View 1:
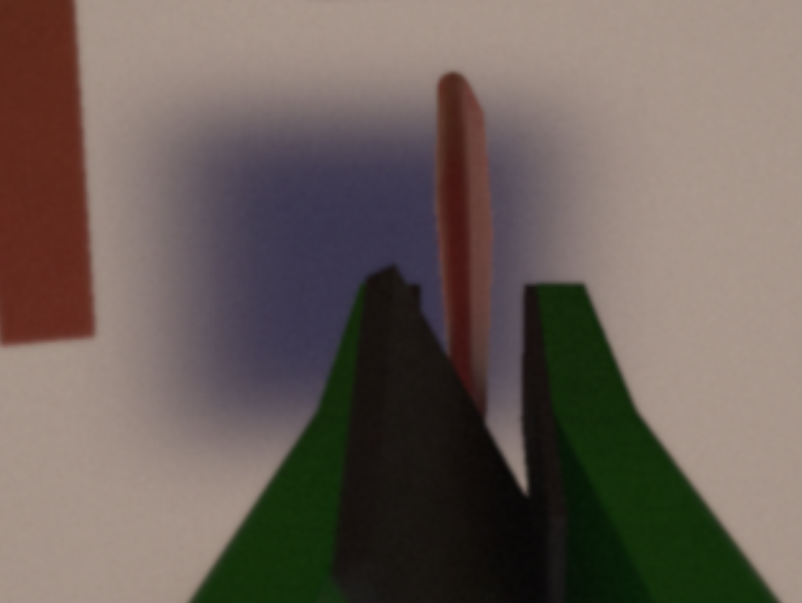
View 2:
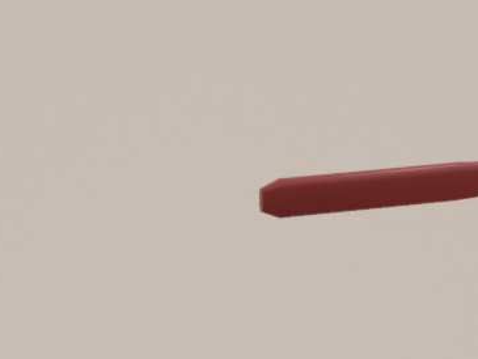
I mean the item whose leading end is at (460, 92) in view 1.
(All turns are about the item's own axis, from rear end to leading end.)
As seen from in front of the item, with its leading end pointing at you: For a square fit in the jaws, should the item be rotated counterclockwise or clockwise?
Counterclockwise
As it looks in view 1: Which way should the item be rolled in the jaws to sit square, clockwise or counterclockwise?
Clockwise
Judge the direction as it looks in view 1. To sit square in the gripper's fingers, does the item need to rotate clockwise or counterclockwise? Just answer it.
Clockwise
